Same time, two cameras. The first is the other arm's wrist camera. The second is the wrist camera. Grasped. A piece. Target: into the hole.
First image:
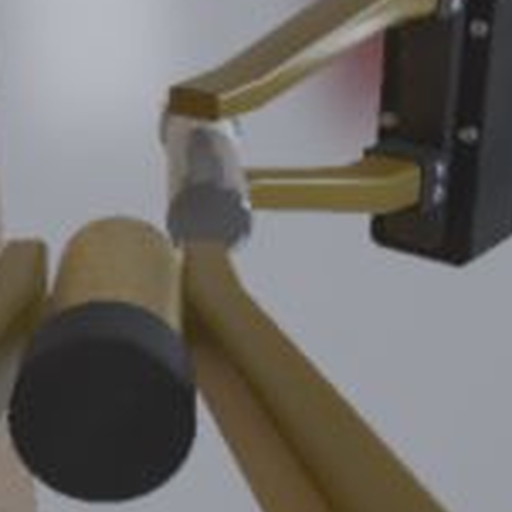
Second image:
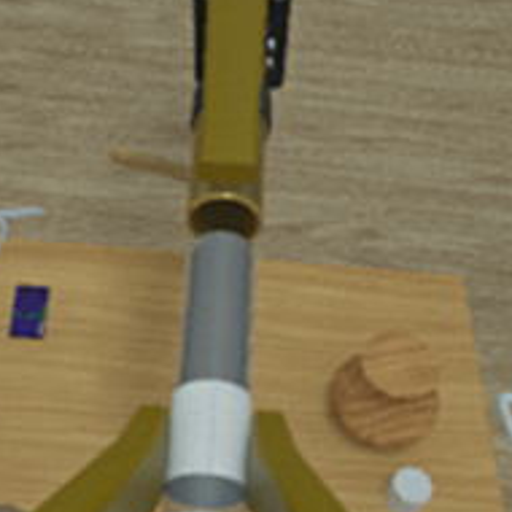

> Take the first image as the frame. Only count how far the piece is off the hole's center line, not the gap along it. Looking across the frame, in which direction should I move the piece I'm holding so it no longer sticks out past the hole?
To the left.
